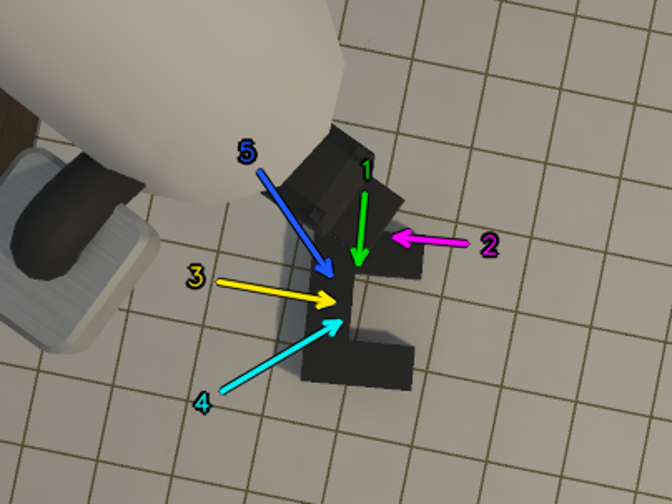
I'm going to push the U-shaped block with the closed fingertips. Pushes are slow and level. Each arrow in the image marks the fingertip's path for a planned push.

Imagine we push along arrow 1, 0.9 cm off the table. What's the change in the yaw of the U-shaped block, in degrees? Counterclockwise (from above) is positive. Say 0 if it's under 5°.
0
